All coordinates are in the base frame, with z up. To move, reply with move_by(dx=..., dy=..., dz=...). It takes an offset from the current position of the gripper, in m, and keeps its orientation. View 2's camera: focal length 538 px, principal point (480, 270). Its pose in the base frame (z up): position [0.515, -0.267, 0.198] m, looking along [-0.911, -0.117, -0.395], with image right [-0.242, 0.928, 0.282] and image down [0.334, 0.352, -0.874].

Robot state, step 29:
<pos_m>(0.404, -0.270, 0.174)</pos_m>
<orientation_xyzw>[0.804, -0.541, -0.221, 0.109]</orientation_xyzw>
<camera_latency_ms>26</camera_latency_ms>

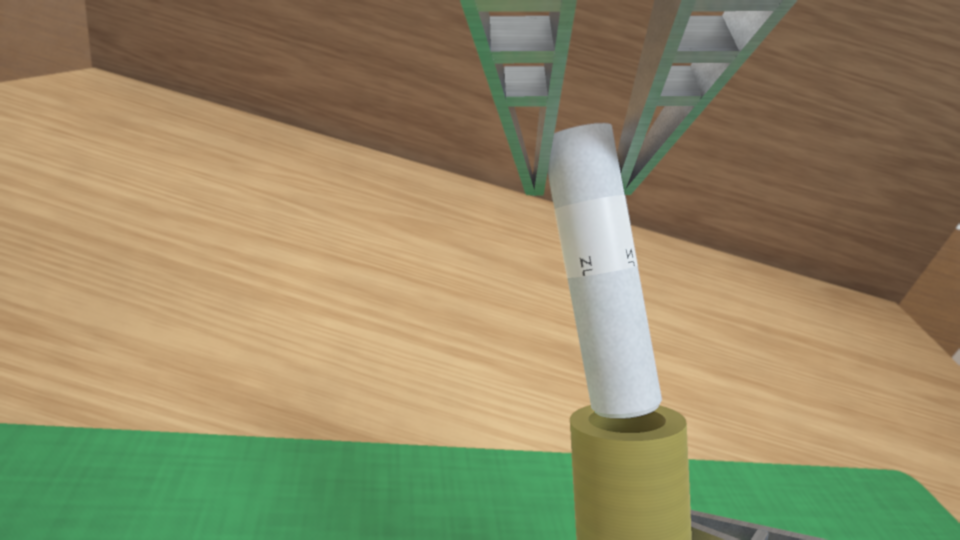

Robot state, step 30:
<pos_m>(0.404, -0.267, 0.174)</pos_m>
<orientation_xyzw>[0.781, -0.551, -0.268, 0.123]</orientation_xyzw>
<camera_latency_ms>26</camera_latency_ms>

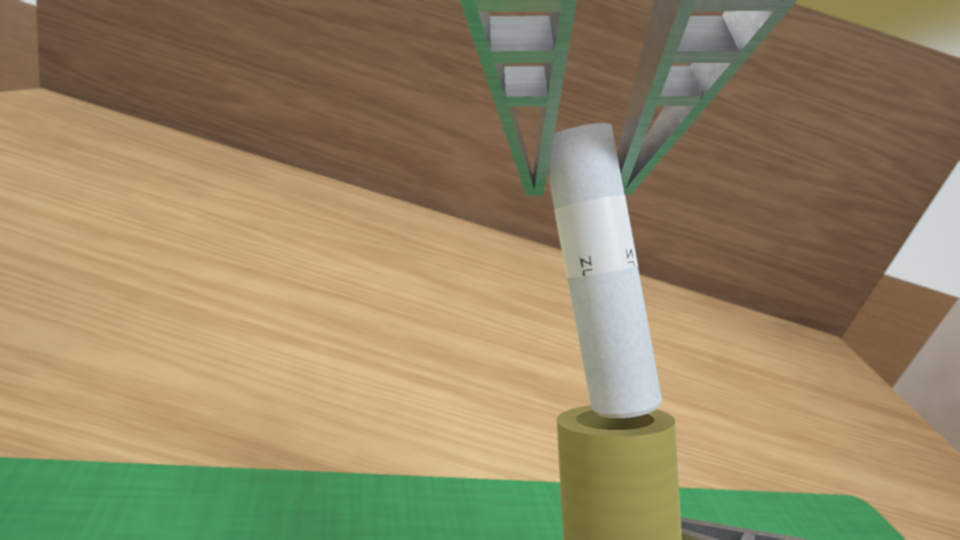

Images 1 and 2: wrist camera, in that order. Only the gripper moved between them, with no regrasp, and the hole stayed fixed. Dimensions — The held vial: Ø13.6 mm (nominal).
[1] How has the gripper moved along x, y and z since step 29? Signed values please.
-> (0.000, 0.003, 0.000)

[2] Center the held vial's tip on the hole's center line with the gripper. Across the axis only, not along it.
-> move_by(dx=-0.002, dy=-0.002, dz=-0.002)

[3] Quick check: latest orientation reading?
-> [0.781, -0.551, -0.268, 0.123]

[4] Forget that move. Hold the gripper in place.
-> move_by(dx=0.000, dy=0.000, dz=0.000)
